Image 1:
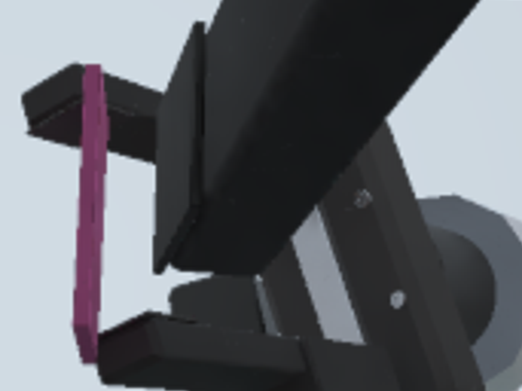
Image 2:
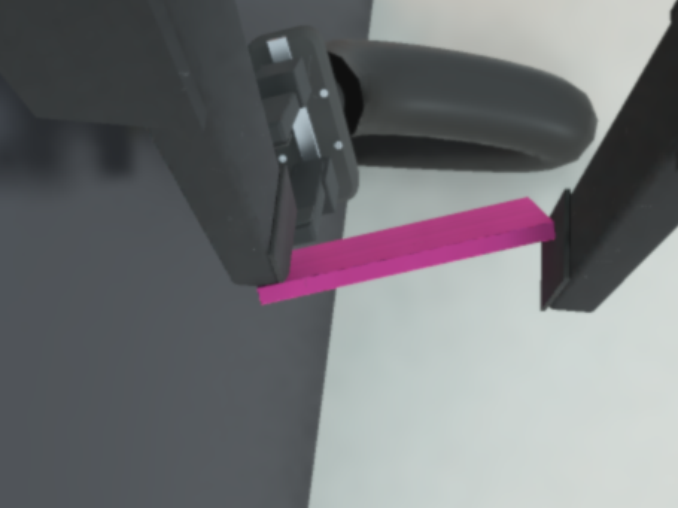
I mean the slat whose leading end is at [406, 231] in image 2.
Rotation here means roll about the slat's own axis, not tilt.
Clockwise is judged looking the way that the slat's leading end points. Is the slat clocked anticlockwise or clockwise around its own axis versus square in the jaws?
Anticlockwise

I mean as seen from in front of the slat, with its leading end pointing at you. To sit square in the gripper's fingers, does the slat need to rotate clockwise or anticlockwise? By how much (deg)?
18 degrees anticlockwise

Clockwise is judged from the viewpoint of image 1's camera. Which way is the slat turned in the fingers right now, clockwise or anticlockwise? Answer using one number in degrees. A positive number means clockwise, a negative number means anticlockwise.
18

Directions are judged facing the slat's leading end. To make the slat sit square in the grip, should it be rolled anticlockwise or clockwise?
Anticlockwise
